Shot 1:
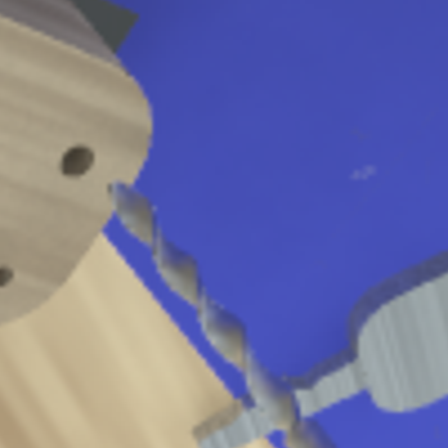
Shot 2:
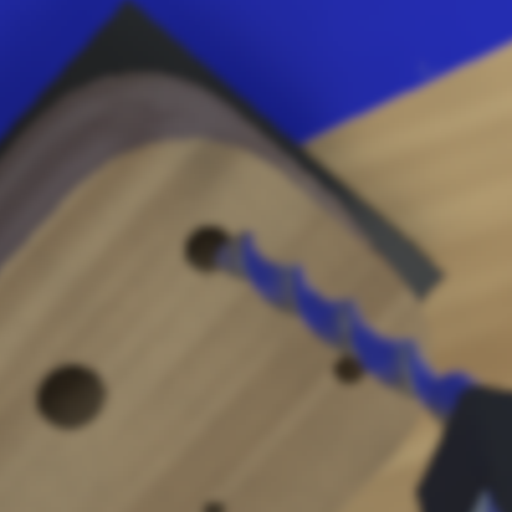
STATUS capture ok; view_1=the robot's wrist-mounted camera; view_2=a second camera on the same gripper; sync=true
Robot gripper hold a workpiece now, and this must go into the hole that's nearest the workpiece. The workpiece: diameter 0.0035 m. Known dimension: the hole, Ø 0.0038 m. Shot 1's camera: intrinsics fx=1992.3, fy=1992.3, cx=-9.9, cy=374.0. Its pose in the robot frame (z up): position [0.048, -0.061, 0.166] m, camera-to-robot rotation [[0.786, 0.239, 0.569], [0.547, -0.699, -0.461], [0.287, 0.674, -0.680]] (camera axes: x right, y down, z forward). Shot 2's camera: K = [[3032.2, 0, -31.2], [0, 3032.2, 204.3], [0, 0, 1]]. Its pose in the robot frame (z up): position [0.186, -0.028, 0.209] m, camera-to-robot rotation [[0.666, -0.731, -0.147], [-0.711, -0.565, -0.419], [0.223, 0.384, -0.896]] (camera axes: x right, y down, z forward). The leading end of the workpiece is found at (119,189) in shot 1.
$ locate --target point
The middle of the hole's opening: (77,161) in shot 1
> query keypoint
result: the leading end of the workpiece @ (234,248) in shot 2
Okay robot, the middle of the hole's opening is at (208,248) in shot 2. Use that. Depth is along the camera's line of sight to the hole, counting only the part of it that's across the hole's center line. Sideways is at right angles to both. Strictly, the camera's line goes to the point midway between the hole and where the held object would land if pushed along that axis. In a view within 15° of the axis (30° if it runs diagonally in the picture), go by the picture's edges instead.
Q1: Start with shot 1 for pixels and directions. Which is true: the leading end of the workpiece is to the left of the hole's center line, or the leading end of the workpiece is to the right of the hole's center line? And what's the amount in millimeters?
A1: 1.8 mm right

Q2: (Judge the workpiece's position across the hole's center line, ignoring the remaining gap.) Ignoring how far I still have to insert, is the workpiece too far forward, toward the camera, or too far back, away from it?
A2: It's too far back.

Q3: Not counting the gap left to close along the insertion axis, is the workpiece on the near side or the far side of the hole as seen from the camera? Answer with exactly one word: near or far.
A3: far

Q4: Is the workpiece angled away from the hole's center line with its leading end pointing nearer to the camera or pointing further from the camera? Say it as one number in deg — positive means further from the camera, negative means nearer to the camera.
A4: -10
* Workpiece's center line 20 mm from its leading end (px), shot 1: (220,323)
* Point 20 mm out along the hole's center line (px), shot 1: (157,272)
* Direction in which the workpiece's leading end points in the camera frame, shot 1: [-0.43, -0.68, 0.60]
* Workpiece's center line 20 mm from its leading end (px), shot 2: (352,329)
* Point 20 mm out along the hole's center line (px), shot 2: (275,350)
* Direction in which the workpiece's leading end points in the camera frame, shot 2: [-0.30, -0.25, 0.92]
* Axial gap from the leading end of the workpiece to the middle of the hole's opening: 6.0 mm
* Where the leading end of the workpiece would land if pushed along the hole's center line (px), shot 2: (215,221)
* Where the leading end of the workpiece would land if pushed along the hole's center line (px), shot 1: (96,158)

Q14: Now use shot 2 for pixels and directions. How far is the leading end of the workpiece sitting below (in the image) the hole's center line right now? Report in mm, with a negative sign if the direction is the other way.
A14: -2.1

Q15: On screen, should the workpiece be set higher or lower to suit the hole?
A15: lower
